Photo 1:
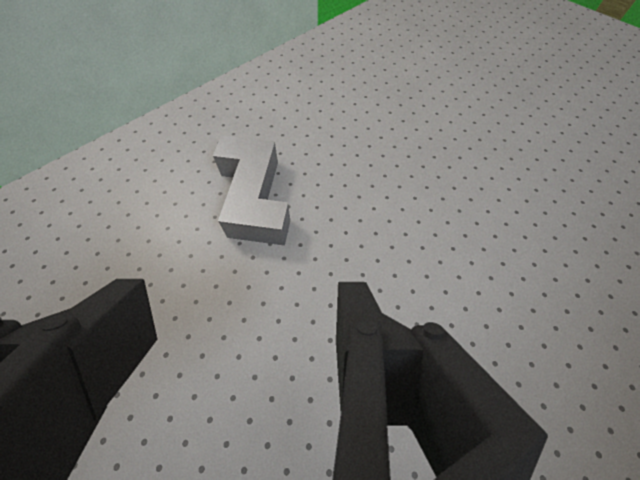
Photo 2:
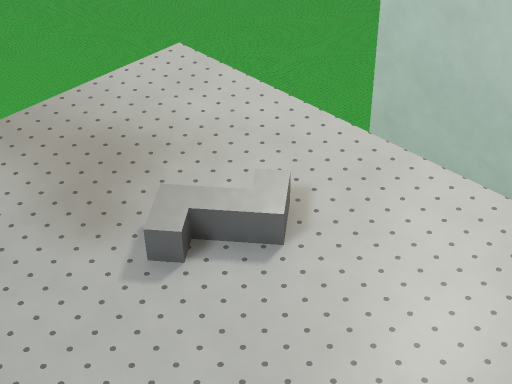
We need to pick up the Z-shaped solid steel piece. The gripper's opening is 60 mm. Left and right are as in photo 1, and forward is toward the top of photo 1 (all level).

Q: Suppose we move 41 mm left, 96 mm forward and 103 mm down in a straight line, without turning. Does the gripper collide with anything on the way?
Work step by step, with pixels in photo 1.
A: Path of the gripper's tip: [244, 312] to [233, 224]
Height above the table: 124 mm to 20 mm
After 138 mm, a finger hits the Z-shaped solid steel piece at [281, 229].
Answer: Yes
